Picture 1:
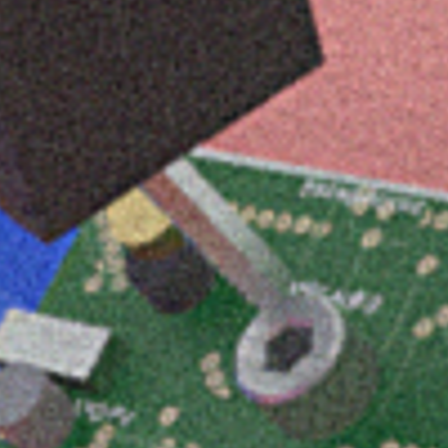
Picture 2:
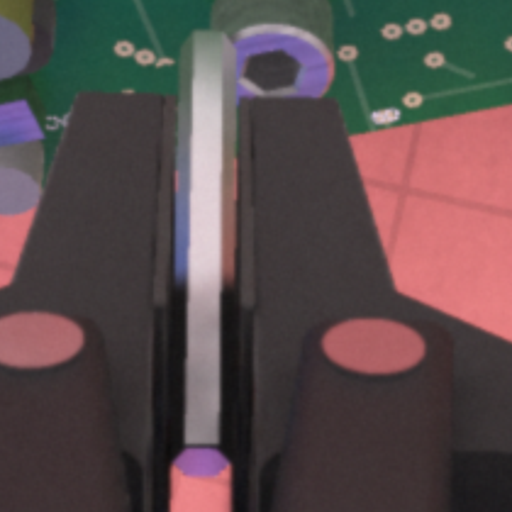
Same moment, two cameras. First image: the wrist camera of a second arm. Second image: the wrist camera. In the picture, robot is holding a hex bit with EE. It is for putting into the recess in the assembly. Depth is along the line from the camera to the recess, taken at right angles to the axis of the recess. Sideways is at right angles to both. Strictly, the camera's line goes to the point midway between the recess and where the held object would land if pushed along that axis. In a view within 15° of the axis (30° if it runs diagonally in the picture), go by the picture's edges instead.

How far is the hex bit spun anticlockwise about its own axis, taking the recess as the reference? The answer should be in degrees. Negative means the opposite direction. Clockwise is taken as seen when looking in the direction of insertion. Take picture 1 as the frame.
-18

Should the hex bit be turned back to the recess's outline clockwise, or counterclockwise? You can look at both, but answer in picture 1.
counterclockwise
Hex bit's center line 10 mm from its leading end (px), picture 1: (195, 209)
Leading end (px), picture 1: (271, 289)
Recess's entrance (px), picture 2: (272, 74)

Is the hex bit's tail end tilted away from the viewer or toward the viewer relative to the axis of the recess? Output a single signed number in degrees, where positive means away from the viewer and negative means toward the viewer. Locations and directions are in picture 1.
0
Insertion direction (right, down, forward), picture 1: [0.46, 0.42, 0.79]
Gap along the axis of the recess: 0.2 mm
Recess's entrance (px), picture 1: (285, 345)
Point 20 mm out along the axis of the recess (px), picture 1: (127, 183)

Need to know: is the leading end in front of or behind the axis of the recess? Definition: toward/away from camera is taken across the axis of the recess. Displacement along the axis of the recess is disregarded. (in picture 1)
Behind
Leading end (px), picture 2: (208, 46)
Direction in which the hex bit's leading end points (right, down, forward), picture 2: [-0.01, -0.82, 0.57]
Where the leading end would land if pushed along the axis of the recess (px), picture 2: (208, 44)
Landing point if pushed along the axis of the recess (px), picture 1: (272, 290)
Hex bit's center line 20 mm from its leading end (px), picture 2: (204, 273)
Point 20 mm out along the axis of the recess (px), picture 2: (274, 299)

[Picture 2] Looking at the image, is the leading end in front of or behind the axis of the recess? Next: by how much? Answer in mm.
2.7 mm in front

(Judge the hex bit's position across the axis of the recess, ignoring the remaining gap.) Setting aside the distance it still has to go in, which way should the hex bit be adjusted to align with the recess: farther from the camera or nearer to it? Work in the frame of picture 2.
Farther
